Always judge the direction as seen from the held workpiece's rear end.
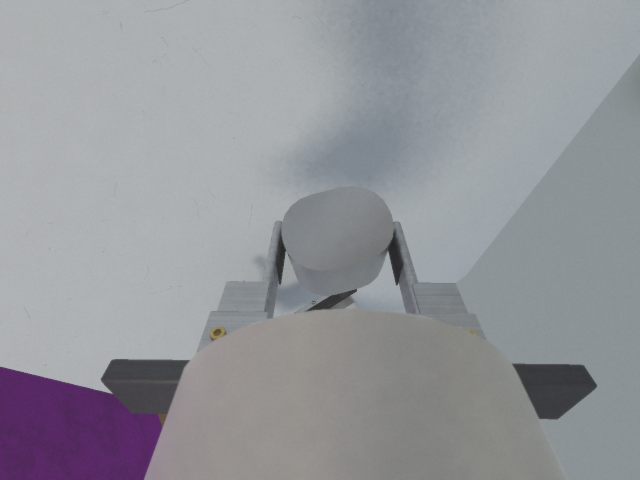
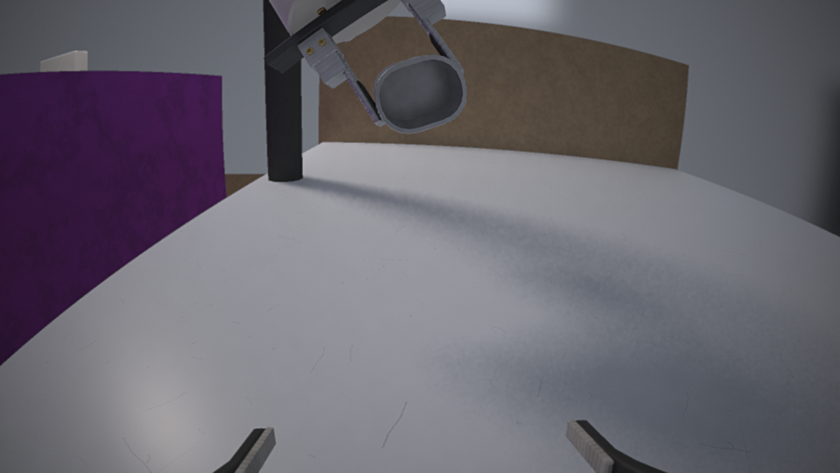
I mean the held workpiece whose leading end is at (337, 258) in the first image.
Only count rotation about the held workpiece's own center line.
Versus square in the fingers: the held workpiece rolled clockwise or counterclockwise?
Counterclockwise

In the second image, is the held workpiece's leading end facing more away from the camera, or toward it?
Toward
